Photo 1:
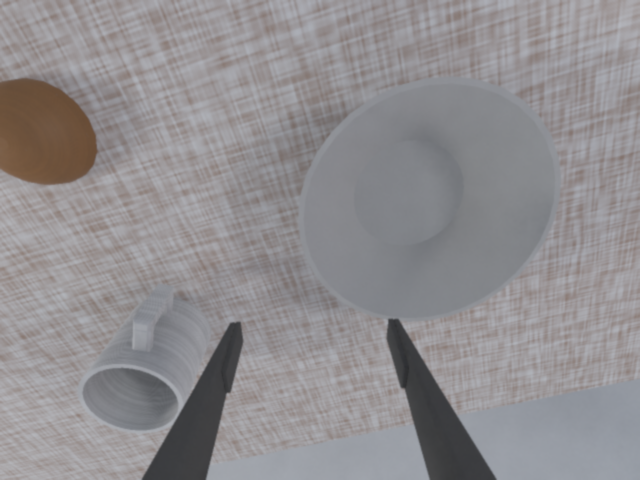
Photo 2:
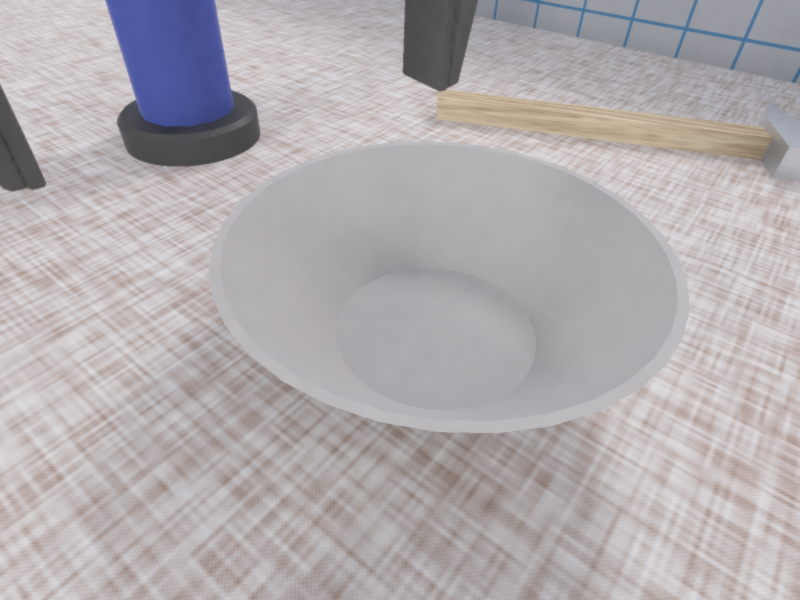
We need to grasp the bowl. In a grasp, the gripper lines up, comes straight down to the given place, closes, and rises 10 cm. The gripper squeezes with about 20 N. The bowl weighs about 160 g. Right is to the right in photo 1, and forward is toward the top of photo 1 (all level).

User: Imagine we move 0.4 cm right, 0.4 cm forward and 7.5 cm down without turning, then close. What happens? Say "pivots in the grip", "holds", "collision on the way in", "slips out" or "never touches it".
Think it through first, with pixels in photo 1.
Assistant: Open fingertips: [267, 250] and [370, 248]
Their height above the table: 4.4 cm
Way in: clear.
The fingers overlap it by 0.6 cm from their tips.
Width at the pads: 1.1 cm
Once gripped, the pads press on it about 20° from head-on.
Weight: about 160 g
Center of mass: [414, 204], 8.0 cm horizontally from the middle of where it's gripped
That's more twist than the pads can resist.
Answer: pivots in the grip

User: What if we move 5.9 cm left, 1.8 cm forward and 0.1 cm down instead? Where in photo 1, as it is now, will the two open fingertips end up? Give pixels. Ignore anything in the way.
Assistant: [110, 300] and [263, 297]

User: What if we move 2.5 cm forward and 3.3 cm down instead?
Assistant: [248, 252] and [378, 249]

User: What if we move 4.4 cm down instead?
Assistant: [255, 280] and [371, 278]
